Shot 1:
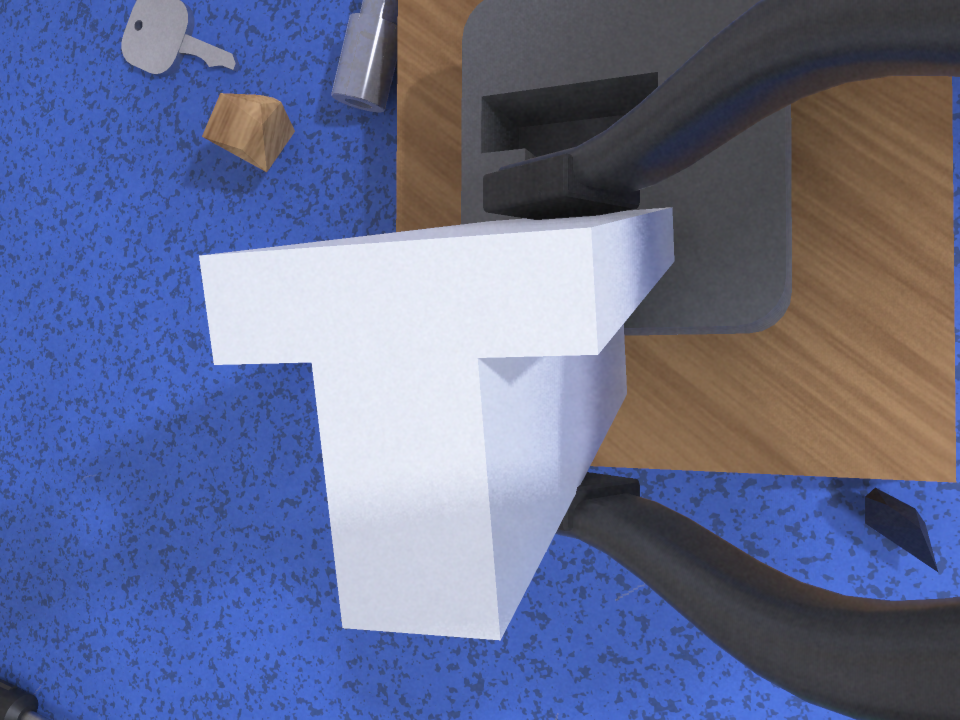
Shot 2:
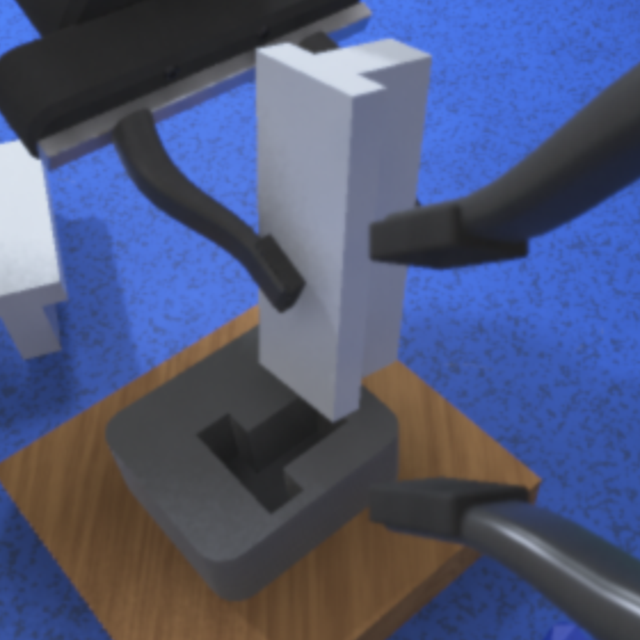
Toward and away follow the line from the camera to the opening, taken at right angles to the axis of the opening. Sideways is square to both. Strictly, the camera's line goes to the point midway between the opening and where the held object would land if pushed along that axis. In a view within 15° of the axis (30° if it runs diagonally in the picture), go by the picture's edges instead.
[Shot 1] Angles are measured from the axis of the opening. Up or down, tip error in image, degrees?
Up 8°

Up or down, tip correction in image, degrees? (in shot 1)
Down 8°

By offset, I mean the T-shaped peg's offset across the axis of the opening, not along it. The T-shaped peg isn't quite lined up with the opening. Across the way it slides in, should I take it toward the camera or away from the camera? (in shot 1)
away

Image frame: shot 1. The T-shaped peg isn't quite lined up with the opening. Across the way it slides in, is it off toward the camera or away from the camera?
toward

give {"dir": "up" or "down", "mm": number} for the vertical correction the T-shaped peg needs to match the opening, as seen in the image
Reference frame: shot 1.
{"dir": "up", "mm": 22.6}

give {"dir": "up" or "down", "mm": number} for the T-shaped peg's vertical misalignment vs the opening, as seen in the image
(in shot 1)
{"dir": "down", "mm": 22.6}

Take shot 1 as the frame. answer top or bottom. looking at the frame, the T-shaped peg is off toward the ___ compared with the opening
bottom

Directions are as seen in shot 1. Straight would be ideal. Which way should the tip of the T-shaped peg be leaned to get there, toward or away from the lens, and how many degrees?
Toward the lens, 12°
